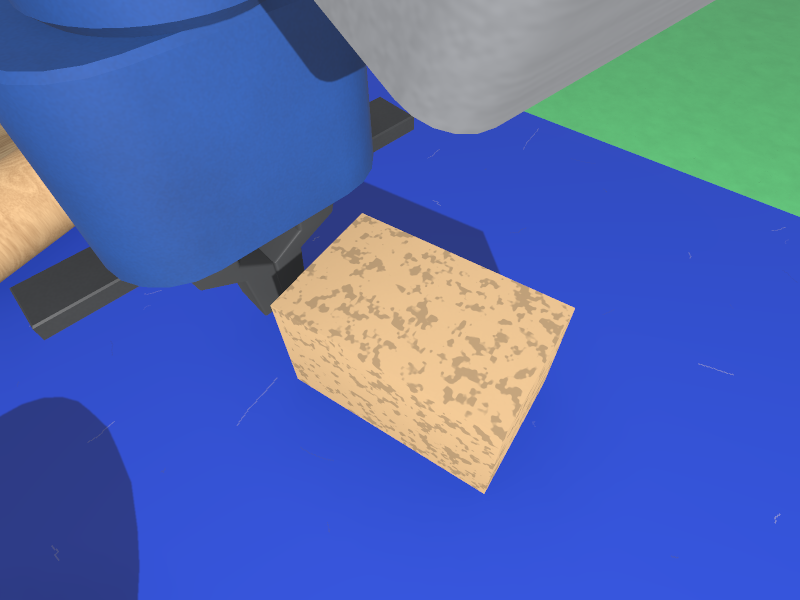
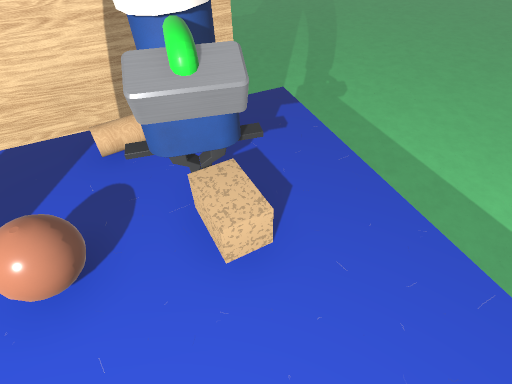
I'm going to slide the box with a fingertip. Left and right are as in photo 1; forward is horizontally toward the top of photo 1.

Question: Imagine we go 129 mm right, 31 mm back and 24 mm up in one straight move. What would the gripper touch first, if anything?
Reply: The box
